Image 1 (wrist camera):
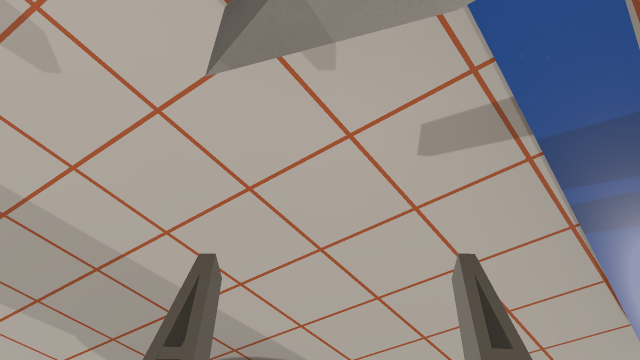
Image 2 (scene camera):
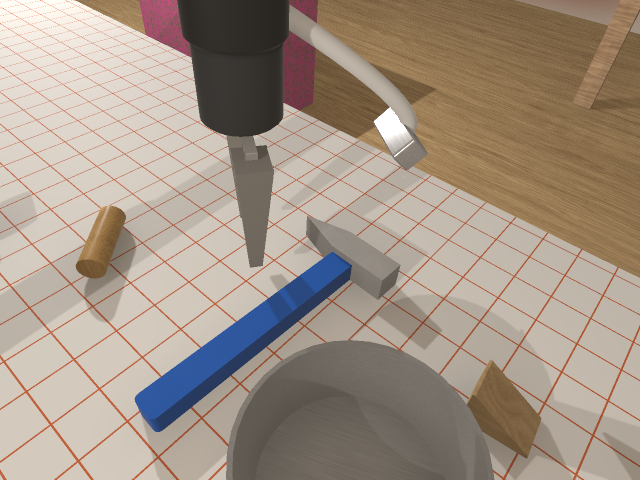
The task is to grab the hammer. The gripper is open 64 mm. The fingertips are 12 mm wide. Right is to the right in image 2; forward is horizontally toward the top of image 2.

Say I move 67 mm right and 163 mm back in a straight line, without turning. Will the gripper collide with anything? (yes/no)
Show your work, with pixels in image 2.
Path of the gripper's tip: (250, 239) to (321, 404)
Height above the table: 29 mm to 29 mm
After 106 mm, a finger hits the pan at (311, 348).
Answer: yes
